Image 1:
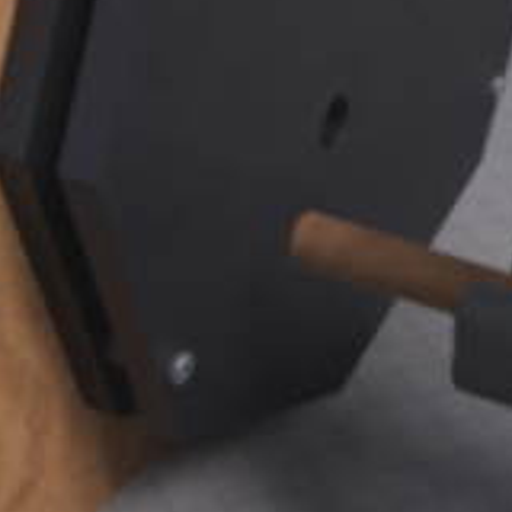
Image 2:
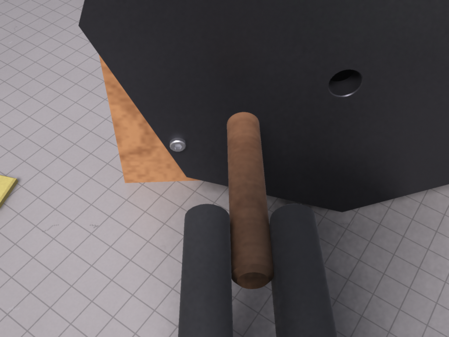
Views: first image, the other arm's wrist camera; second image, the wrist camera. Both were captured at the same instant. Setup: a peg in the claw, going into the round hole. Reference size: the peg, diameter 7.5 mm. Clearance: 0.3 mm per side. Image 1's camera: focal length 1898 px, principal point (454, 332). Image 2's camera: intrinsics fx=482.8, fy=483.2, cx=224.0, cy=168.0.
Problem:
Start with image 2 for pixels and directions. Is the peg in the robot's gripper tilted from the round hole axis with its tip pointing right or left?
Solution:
right

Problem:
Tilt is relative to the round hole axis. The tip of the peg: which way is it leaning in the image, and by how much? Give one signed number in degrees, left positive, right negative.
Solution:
-2.0°

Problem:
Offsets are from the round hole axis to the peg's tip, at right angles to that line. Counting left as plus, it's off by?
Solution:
25.4 mm

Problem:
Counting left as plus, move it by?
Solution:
-25.4 mm

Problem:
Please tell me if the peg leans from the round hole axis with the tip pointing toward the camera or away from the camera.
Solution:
away

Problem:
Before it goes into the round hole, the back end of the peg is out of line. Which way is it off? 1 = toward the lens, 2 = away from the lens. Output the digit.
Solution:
1
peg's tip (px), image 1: (298, 236)
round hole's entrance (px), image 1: (334, 123)
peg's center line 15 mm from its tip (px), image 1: (395, 267)
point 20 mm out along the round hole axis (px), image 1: (459, 163)
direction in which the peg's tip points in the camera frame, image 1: [-0.88, -0.29, 0.38]
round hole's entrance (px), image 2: (345, 83)
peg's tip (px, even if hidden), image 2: (242, 121)
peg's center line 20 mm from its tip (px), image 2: (246, 185)
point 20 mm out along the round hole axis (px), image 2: (366, 143)
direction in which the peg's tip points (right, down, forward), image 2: [-0.01, -0.72, 0.70]
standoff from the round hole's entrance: 8.5 mm
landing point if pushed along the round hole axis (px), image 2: (239, 97)
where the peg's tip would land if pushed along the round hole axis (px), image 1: (243, 217)

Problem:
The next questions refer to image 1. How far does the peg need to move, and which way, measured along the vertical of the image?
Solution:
16.5 mm toward the top

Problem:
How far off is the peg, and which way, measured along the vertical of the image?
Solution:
16.5 mm toward the bottom

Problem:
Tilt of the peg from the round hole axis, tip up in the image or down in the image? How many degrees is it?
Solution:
1.3° down
